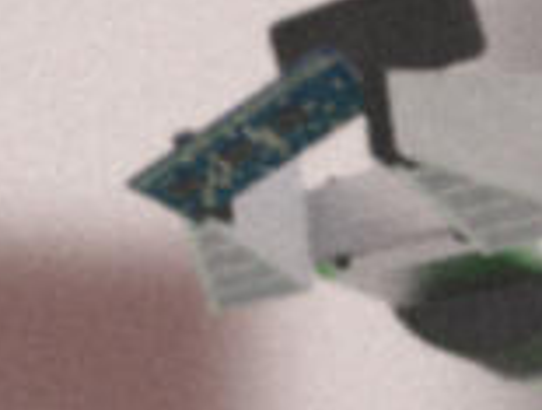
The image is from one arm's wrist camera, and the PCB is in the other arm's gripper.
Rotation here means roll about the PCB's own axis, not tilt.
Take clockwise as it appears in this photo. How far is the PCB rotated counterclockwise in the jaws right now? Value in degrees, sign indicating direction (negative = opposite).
+21

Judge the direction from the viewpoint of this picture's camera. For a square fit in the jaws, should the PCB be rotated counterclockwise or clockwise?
clockwise

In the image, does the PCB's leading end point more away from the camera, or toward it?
toward

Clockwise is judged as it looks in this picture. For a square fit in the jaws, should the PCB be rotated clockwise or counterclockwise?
clockwise

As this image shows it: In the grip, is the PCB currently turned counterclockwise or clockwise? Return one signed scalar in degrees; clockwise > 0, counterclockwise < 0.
-21
